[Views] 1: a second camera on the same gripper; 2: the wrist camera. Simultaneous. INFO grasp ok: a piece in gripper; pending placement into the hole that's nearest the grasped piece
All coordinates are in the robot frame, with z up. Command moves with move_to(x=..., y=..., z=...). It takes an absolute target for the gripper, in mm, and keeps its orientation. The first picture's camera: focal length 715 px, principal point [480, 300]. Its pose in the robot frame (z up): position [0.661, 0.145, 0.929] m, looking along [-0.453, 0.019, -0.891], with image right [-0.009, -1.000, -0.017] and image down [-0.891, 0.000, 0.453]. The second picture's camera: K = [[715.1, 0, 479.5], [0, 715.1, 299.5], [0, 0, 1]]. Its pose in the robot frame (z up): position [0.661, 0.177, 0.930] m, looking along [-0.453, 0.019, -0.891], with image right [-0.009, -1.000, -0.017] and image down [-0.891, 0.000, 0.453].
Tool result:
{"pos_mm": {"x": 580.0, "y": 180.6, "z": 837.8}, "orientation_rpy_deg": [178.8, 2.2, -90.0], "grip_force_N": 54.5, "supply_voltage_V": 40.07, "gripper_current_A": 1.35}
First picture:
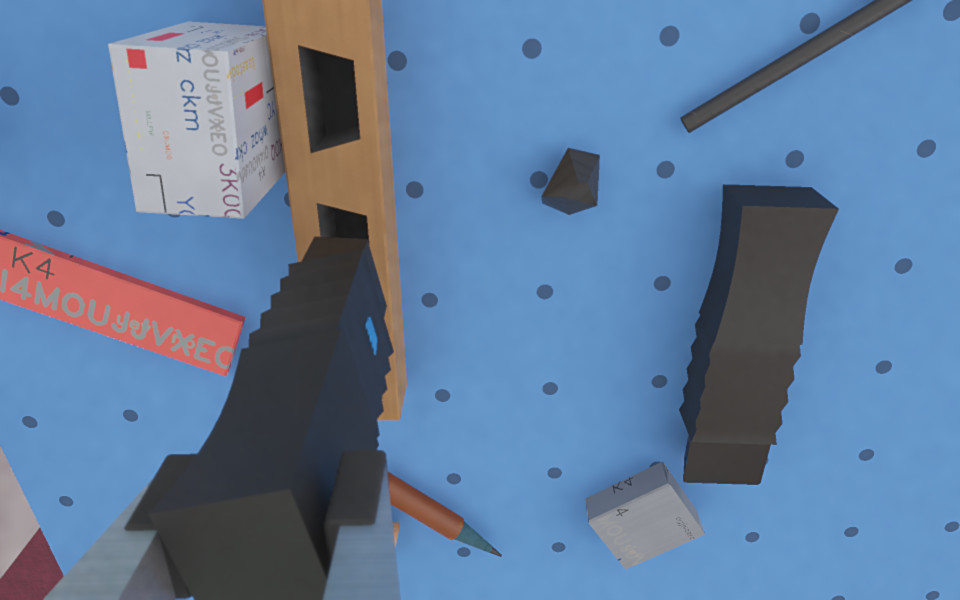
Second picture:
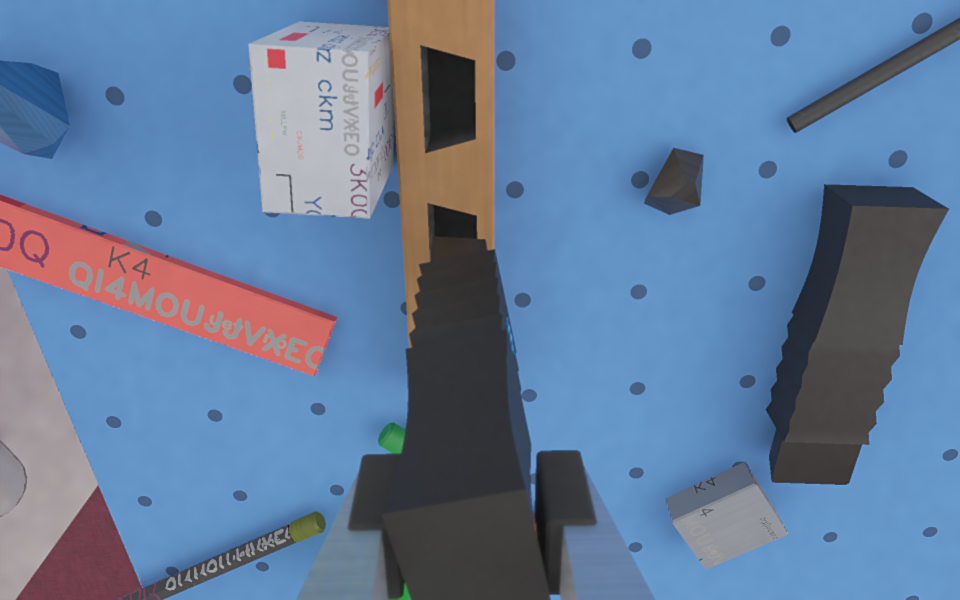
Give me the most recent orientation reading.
[178.8, 2.2, -90.0]
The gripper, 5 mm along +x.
move_to(x=585.0, y=180.6, z=837.8)
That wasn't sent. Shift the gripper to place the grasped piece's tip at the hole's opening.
move_to(x=581.7, y=185.5, z=822.5)
